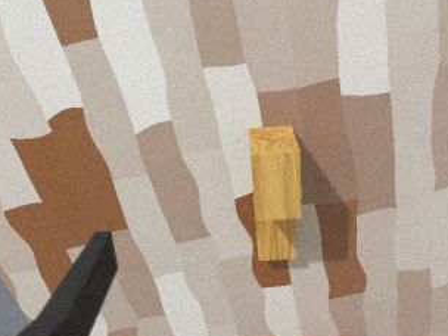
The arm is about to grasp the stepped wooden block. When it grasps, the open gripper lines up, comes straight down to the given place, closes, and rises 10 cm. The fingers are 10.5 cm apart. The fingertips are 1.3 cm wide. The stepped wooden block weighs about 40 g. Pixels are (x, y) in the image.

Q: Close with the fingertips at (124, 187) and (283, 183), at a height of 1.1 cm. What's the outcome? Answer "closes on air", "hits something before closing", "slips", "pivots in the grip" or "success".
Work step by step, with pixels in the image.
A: Way in: a finger hits the stepped wooden block at (289, 198).
Answer: hits something before closing
